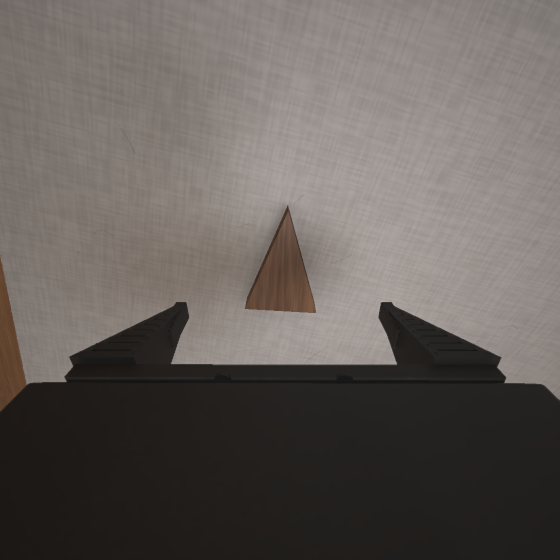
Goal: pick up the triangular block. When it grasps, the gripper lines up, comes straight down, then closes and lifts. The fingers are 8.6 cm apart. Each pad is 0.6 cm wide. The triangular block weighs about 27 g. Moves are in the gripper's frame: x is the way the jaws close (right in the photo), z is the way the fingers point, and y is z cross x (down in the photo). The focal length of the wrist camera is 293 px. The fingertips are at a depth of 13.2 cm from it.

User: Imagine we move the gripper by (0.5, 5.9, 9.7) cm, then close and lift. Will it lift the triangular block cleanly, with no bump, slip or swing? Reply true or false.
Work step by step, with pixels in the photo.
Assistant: Open fingertips: (238, 304) and (341, 304)
Their height above the table: 1.2 cm
Way in: clear.
The fingers overlap it by 0.6 cm from their tips.
Width at the pads: 5.8 cm
Once gripped, the pads press on it head-on.
Weight: about 27 g
Center of mass: (282, 276), 2.6 cm horizontally from the middle of where it's gripped
The pads can hold that.
Answer: true
